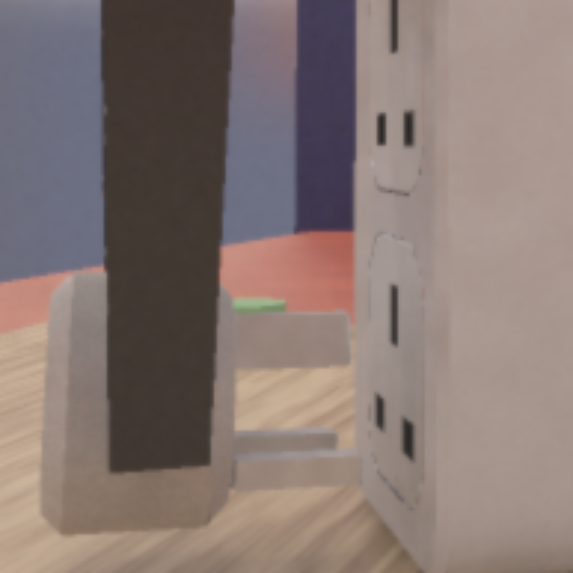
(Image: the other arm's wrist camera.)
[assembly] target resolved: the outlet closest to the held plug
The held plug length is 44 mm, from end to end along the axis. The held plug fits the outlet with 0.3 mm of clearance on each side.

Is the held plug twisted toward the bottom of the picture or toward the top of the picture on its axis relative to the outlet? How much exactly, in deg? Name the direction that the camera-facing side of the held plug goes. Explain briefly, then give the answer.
Across its tip, its midline runs from (346, 467) to (349, 311)
Matched to the outlet, that would run from (345, 467) to (349, 311)
So it's rolled about 2° toward the top of the picture
=> up, 2 degrees
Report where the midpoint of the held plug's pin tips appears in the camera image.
(347, 389)
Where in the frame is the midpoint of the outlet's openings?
(393, 363)
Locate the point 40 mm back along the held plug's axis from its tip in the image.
(73, 398)
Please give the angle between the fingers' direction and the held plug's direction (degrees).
88 degrees
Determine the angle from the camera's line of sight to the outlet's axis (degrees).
79 degrees
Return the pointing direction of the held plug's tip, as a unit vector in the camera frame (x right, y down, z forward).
[0.96, 0.04, 0.28]
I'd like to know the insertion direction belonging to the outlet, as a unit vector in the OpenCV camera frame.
[0.96, 0.02, 0.28]
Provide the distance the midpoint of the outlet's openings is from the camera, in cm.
24.0 cm
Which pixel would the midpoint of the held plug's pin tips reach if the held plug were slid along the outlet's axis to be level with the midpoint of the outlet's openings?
(402, 386)
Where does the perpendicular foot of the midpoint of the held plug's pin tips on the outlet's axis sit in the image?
(340, 365)
